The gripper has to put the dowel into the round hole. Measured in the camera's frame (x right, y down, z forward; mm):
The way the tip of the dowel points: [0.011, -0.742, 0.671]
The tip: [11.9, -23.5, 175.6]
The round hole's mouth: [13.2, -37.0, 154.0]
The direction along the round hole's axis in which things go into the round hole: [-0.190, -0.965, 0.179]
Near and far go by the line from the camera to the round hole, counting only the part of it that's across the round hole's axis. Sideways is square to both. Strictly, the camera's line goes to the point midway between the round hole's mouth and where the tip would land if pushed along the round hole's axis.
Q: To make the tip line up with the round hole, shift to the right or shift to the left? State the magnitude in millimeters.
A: 6.5 mm right
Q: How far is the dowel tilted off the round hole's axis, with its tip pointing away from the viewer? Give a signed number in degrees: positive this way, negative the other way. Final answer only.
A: +33
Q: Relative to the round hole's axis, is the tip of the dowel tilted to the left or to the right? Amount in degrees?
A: 5° right
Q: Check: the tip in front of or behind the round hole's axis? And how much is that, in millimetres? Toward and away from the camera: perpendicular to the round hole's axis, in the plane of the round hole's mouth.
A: 22.9 mm behind
